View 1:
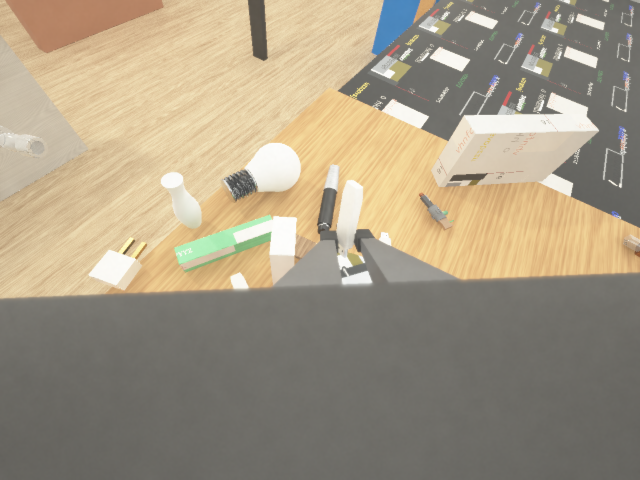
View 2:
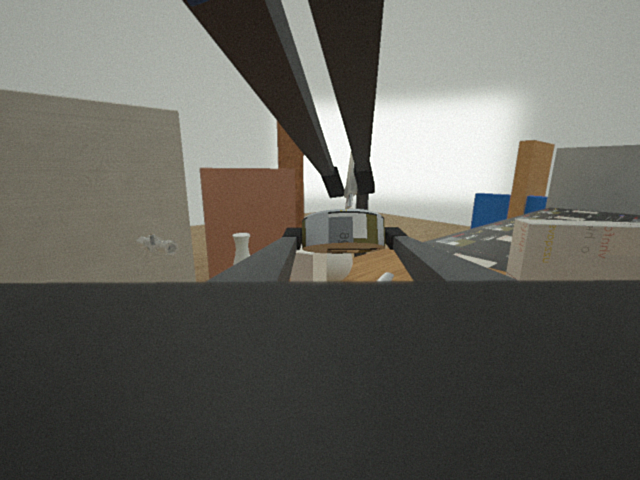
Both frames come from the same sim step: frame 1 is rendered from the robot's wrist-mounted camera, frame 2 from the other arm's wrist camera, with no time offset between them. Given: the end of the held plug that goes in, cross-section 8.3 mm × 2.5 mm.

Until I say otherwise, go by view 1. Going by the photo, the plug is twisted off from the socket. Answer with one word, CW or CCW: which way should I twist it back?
CW
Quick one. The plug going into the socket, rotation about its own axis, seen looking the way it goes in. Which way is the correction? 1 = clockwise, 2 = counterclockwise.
1
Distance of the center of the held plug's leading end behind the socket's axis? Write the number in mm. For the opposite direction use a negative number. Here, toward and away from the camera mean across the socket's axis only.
5.1
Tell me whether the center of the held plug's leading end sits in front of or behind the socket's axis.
Behind
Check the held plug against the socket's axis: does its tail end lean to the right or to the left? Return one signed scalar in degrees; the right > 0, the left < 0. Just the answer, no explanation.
9
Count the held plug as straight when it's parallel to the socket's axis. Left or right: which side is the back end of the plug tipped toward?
Right
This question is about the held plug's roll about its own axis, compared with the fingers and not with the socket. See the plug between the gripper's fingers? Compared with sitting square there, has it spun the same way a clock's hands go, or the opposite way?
It has spun the opposite way to a clock's hands, by 28°.
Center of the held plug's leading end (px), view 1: (341, 253)
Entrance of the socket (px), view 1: (346, 271)
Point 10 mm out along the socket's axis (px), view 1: (346, 257)
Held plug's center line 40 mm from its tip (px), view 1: (354, 187)
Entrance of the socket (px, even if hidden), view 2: (350, 219)
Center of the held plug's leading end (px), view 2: (348, 207)
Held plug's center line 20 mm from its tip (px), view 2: (352, 174)
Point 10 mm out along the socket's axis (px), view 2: (349, 201)
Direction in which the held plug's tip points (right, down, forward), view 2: [-0.15, 0.97, -0.17]
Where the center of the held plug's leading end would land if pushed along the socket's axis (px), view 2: (348, 222)
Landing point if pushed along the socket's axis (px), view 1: (341, 264)
